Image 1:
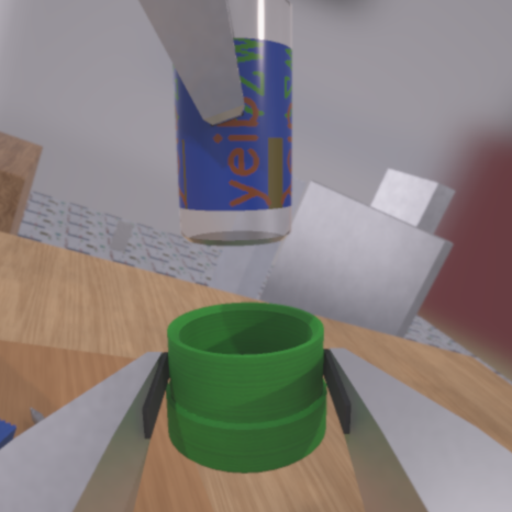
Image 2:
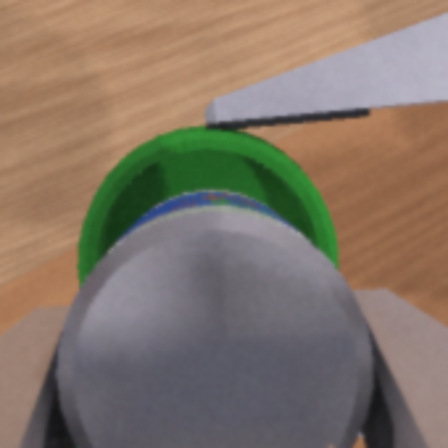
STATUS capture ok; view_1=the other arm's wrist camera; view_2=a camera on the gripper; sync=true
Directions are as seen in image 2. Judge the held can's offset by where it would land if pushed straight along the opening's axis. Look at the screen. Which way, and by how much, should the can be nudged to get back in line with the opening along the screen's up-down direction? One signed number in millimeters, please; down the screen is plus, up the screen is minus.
-2.4 mm
